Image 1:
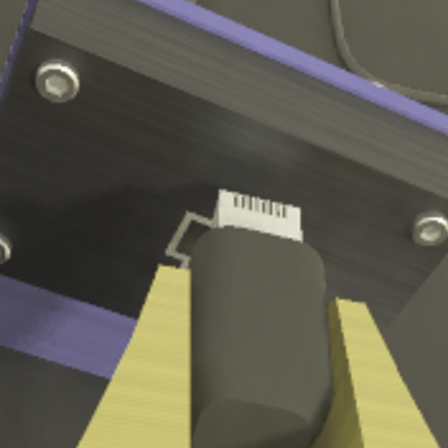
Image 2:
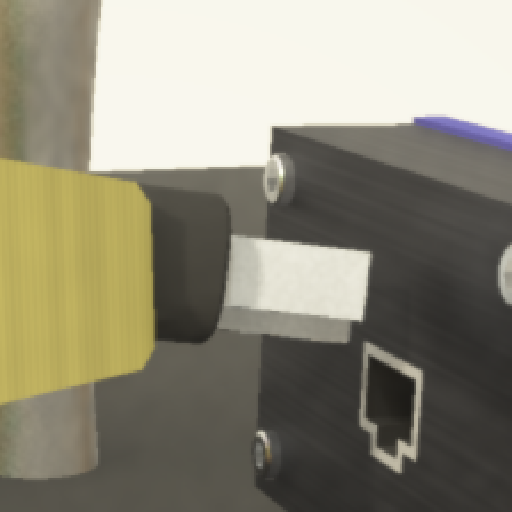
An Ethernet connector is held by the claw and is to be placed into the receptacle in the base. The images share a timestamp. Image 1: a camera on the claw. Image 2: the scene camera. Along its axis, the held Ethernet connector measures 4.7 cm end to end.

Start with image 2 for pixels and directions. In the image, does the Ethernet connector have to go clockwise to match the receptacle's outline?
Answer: Yes.
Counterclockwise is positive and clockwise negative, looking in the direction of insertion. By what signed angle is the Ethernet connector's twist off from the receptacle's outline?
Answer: +11°
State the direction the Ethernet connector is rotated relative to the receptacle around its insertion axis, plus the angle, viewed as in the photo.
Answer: counterclockwise, 11°
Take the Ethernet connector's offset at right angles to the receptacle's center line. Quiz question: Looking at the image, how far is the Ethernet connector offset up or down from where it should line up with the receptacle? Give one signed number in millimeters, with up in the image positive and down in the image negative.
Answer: +11.4 mm
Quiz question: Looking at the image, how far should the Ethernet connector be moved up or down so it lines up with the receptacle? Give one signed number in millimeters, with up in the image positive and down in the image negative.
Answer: -11.4 mm
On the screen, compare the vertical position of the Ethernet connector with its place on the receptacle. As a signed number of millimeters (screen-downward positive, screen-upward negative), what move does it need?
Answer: +11.4 mm
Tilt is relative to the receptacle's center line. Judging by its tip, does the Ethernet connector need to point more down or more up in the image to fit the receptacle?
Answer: up
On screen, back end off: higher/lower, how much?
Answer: Higher, 8°
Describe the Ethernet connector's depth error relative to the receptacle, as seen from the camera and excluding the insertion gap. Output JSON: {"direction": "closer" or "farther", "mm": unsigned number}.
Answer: {"direction": "closer", "mm": 3.2}
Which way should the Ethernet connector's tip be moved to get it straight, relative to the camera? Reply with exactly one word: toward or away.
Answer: away
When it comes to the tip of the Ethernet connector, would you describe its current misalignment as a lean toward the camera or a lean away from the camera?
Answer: Toward
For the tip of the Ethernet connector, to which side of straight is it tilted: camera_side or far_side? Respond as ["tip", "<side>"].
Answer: ["tip", "camera_side"]
